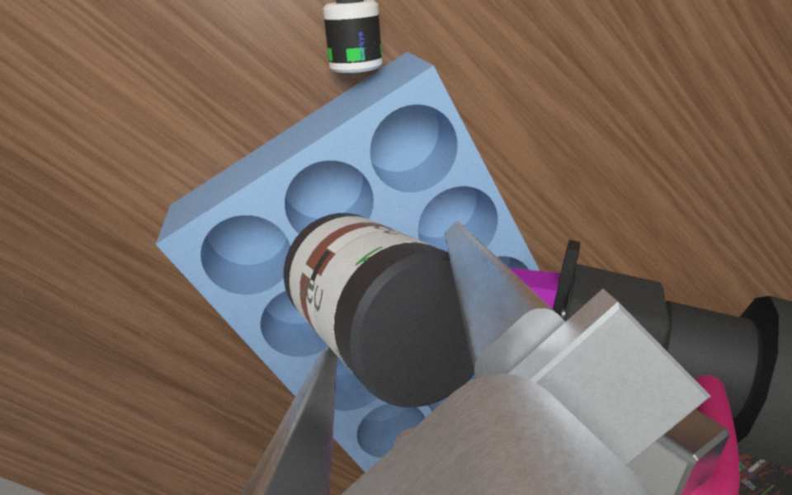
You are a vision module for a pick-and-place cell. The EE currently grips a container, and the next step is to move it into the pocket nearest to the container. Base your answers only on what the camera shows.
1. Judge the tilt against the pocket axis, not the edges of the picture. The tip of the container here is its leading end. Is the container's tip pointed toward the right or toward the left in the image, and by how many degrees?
Toward the left, 15°
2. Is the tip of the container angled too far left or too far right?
Too far left
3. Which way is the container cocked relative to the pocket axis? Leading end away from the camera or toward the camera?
away
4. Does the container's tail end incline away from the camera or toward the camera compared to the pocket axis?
toward
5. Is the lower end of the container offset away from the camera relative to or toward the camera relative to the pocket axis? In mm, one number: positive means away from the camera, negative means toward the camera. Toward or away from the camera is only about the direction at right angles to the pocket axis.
-6.7
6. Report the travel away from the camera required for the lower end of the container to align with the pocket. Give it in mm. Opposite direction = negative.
6.7
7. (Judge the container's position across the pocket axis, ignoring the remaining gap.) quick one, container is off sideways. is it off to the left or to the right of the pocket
to the left
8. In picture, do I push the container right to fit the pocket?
Yes
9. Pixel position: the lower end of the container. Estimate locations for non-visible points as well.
(339, 269)
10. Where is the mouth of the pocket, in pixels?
(329, 203)
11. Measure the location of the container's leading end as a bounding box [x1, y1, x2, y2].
[287, 217, 387, 319]
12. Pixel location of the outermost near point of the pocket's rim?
(317, 162)
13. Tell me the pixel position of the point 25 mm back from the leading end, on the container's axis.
(361, 285)
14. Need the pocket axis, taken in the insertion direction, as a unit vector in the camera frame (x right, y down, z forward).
[-0.20, -0.42, 0.88]
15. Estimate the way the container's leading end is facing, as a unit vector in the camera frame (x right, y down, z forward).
[-0.41, -0.20, 0.89]
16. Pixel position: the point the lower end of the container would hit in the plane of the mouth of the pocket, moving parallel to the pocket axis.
(318, 194)
